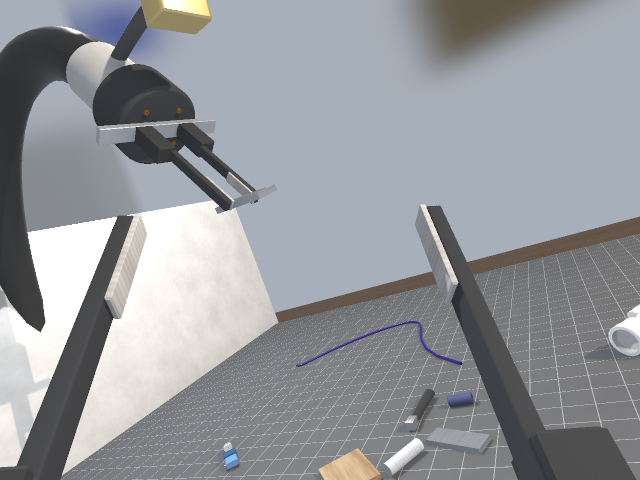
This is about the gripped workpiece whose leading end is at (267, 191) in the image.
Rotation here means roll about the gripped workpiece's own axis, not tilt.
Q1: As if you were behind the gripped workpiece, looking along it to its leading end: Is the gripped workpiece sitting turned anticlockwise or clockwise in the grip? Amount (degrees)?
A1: clockwise, 9 degrees
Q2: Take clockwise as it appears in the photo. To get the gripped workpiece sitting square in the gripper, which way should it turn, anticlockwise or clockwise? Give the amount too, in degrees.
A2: clockwise, 9 degrees
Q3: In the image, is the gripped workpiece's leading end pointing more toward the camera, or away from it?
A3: toward
